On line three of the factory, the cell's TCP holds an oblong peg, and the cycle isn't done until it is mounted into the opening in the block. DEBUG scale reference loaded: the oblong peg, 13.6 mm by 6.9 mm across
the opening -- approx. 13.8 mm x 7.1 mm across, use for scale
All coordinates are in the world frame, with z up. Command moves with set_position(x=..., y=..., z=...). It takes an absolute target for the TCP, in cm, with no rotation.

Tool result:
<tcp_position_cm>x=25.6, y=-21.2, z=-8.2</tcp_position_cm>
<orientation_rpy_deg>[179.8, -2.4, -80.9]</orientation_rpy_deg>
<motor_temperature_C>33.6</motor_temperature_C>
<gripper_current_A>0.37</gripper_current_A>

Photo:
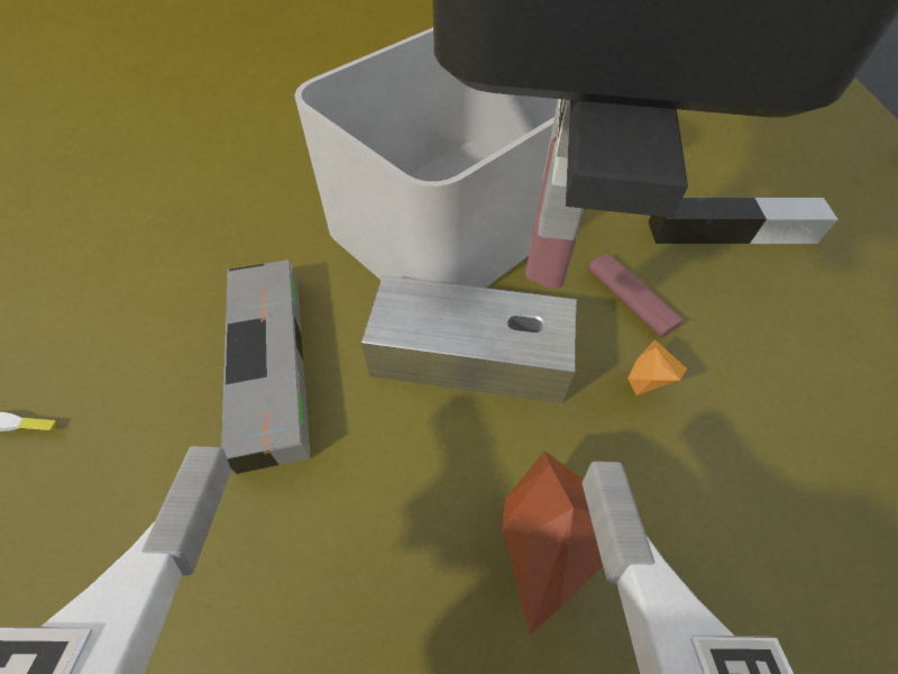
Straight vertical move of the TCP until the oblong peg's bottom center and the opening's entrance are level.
set_position(x=25.6, y=-21.2, z=-11.0)

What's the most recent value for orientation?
[179.8, -2.4, -80.9]
